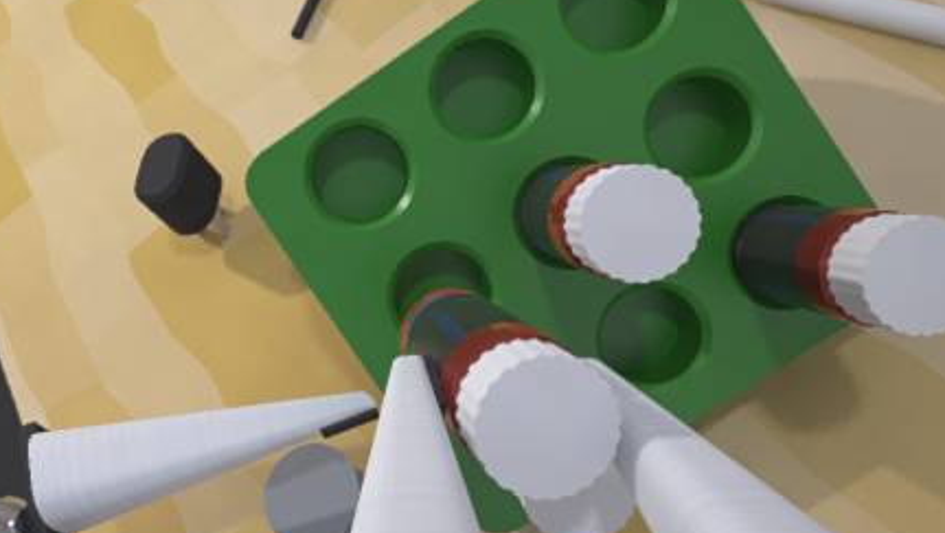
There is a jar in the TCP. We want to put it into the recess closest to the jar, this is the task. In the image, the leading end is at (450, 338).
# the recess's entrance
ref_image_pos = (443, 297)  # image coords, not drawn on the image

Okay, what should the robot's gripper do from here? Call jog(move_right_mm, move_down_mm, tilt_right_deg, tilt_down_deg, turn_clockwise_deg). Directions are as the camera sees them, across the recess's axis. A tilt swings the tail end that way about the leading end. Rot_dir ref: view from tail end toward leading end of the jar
jog(0.9, -7.1, -6, -1, 0)
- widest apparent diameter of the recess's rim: 99 px
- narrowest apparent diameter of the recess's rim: 97 px
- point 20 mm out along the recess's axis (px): (453, 309)
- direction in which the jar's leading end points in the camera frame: [-0.04, -0.10, 0.99]
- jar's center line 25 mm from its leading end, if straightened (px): (465, 361)
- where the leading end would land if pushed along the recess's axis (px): (439, 322)
